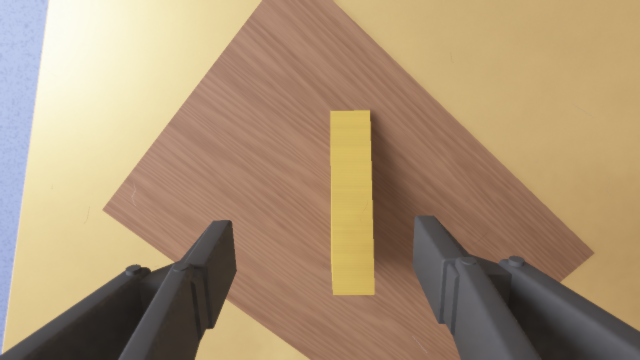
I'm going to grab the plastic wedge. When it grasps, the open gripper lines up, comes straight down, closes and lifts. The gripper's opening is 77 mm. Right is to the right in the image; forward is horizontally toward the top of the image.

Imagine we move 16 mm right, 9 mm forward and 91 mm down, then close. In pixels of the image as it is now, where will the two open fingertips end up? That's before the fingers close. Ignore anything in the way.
[287, 171] and [406, 168]

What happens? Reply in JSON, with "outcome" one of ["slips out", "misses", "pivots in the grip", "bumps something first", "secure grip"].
{"outcome": "secure grip"}
